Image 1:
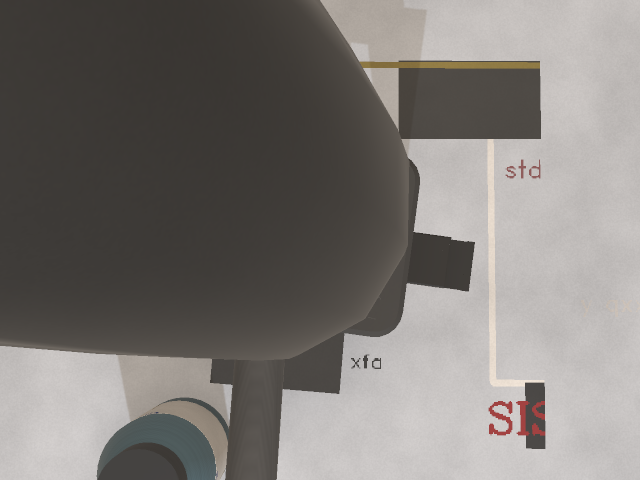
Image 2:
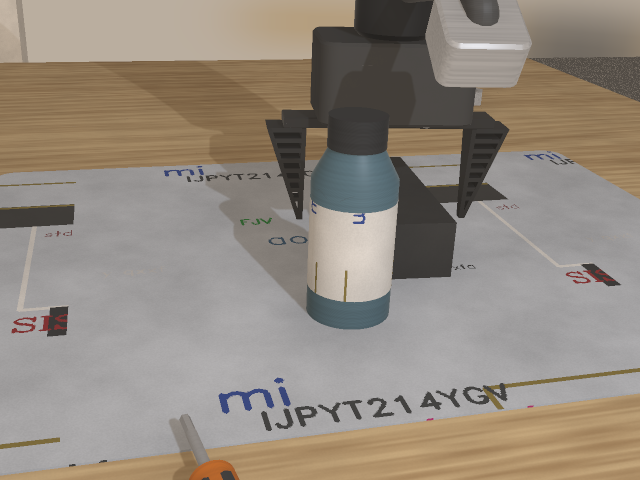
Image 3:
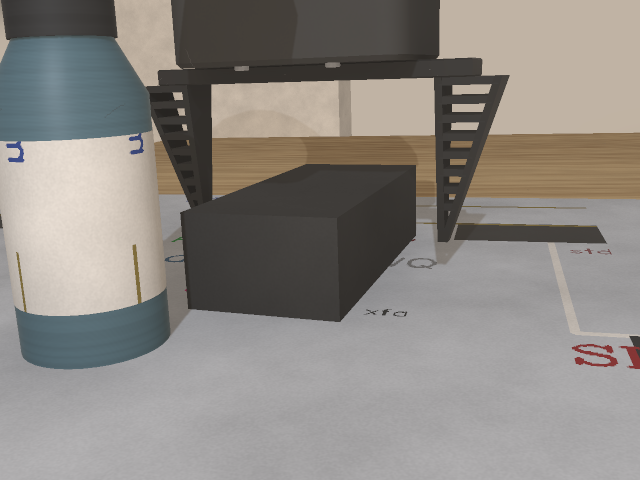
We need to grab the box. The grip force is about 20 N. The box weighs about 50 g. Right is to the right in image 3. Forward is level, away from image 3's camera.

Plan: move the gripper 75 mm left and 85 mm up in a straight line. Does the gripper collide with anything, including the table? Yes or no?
No
